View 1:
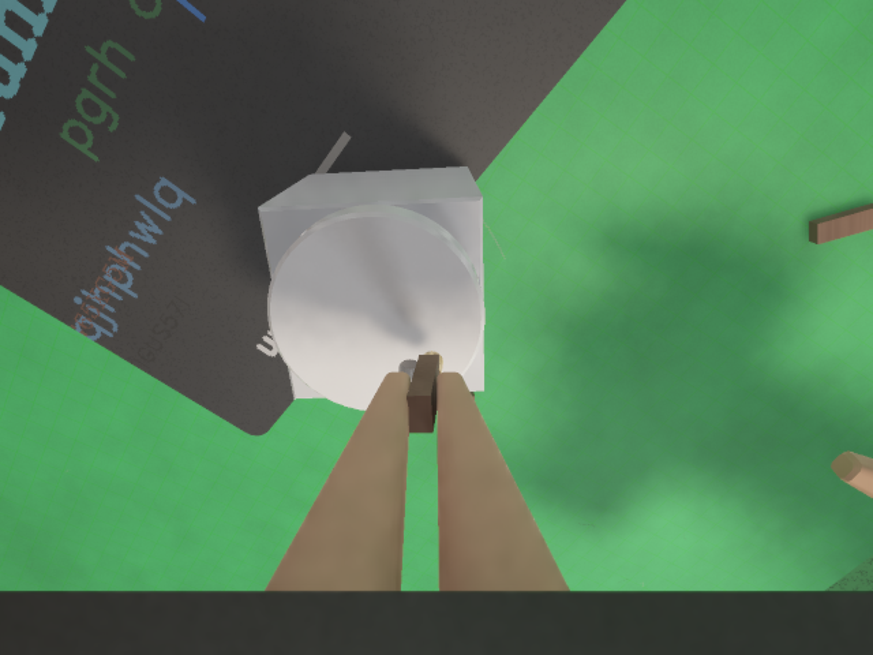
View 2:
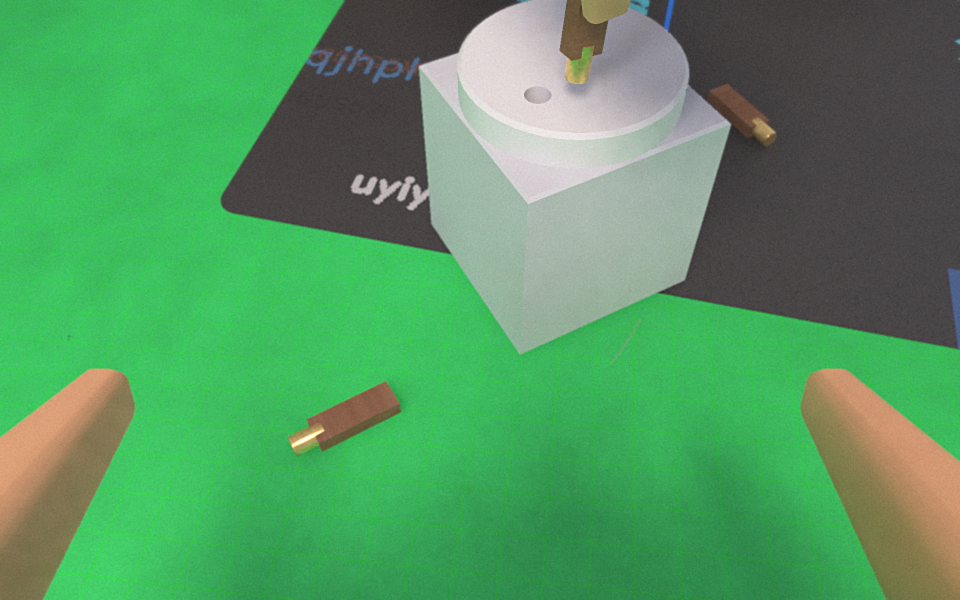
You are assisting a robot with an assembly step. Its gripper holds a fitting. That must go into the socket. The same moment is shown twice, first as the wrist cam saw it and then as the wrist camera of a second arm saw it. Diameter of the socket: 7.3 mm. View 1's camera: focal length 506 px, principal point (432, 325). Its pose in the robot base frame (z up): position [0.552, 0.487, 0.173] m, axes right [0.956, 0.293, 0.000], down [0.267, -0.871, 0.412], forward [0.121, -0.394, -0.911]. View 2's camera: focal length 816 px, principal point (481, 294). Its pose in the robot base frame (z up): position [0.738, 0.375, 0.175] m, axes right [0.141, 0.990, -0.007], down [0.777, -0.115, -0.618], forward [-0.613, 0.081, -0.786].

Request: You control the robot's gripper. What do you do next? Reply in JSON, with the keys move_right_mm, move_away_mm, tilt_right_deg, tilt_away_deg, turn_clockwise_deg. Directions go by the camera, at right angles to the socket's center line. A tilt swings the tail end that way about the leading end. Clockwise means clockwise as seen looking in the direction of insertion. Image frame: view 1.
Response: {"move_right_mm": -6.4, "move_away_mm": 7.4, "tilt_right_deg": 5, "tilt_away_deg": 7, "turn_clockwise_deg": 0}
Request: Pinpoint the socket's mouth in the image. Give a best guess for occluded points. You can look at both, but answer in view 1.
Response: (410, 369)
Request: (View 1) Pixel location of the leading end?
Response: (432, 361)
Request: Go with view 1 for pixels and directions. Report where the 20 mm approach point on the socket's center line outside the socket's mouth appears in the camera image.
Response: (407, 406)
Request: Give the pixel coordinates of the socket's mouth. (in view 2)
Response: (537, 95)
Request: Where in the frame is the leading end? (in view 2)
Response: (576, 77)
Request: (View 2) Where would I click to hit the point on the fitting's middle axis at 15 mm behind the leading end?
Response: (585, 21)
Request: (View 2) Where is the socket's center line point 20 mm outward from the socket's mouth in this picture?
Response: (541, 28)
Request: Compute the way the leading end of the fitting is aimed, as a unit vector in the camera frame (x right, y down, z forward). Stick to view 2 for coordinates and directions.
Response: [-0.07, 0.71, 0.70]
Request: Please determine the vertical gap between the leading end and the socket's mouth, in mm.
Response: 8 mm
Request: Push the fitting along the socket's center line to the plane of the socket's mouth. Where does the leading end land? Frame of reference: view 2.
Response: (573, 102)
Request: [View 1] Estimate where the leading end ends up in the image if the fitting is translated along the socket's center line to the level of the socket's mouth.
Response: (432, 348)
